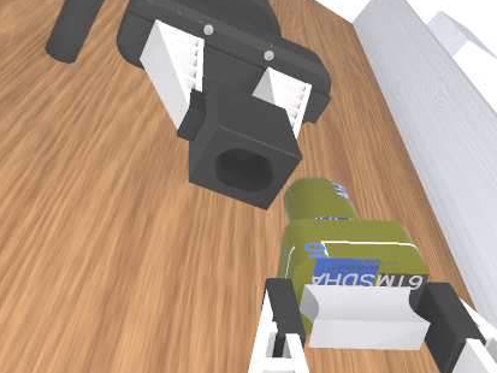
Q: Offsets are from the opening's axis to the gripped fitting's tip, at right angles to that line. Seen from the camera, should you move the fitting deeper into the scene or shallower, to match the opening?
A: Shallower
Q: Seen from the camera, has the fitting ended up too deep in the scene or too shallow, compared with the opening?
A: Too deep
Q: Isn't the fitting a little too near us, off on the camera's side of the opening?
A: No
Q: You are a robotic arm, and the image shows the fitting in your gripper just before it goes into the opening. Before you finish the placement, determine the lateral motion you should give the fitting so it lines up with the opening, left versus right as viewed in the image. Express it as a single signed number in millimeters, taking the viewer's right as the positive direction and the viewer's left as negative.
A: -20.9 mm
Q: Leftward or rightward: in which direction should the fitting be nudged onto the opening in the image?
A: Leftward
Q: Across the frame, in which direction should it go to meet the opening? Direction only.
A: left
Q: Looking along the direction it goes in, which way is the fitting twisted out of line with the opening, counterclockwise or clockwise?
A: It's twisted 22° counterclockwise out of line.
